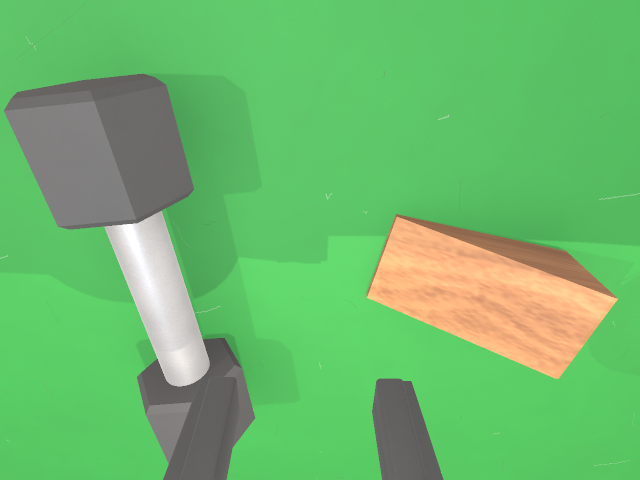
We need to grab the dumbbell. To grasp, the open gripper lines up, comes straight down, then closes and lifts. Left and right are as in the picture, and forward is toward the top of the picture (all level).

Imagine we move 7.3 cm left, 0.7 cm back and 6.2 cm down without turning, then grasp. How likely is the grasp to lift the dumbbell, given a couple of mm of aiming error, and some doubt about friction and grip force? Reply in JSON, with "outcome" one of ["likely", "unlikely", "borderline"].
{"outcome": "unlikely"}

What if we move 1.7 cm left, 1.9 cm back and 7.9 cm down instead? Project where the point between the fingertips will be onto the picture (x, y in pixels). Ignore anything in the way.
(277, 297)

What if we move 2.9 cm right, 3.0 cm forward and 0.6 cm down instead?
(397, 312)
